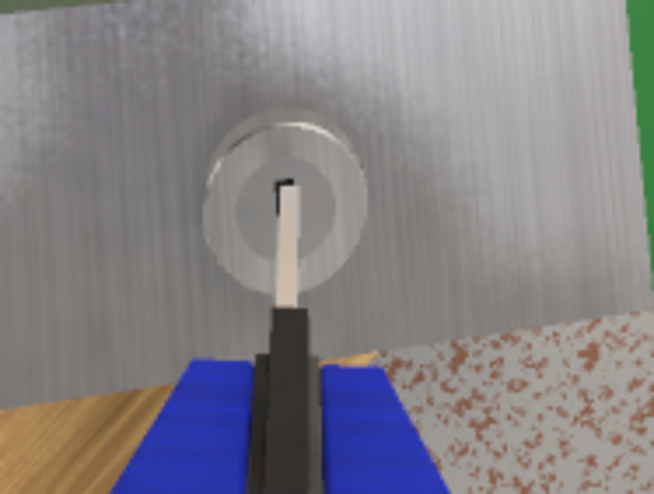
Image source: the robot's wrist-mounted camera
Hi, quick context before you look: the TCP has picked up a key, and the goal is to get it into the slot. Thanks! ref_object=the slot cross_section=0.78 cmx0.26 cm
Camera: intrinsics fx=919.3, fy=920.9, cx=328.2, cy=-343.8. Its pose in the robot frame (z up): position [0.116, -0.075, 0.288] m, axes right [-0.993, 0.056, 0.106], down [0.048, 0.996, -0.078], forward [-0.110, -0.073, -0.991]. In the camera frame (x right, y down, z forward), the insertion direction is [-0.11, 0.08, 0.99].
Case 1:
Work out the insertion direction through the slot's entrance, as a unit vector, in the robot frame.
[0.00, 0.00, -1.00]
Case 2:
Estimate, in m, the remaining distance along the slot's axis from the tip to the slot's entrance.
0.0073 m
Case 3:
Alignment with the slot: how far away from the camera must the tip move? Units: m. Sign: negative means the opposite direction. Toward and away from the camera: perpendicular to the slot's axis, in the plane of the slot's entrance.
0.0054
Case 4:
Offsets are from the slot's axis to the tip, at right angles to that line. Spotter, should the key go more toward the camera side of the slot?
No
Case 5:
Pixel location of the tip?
(288, 194)
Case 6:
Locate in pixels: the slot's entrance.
(286, 209)
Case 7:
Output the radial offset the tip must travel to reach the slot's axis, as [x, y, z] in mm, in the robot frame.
[0.2, 5.4, 0.0]
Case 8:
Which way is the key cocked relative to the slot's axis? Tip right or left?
right
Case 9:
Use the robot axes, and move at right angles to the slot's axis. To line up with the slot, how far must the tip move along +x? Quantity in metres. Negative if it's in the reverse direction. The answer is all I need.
0.0002
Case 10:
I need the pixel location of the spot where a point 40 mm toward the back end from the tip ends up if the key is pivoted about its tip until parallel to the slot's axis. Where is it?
(318, 431)
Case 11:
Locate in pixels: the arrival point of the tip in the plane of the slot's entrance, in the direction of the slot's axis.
(285, 167)
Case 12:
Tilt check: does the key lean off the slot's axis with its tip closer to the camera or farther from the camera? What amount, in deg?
closer, 4°
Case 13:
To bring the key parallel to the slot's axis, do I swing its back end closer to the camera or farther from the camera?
closer
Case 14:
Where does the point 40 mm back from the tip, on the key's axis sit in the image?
(281, 469)
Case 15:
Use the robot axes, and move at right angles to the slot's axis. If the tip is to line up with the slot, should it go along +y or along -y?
+y
